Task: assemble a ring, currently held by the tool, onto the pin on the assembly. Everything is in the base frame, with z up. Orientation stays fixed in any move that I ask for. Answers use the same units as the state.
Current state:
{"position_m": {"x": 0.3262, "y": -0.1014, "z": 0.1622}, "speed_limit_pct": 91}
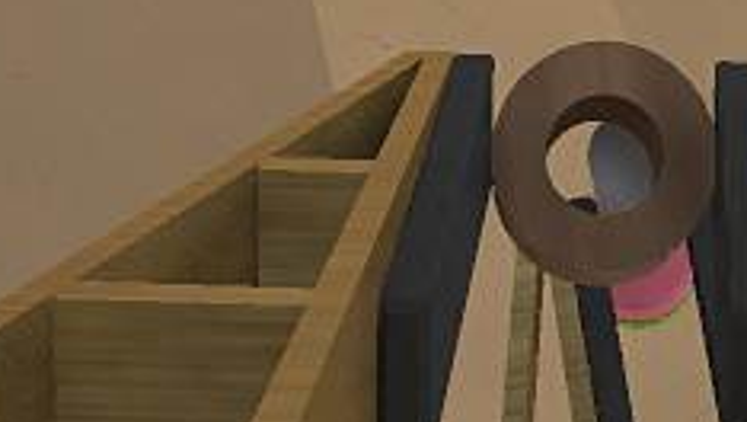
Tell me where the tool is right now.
{"x": 0.3262, "y": -0.1014, "z": 0.1622}

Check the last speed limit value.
91%
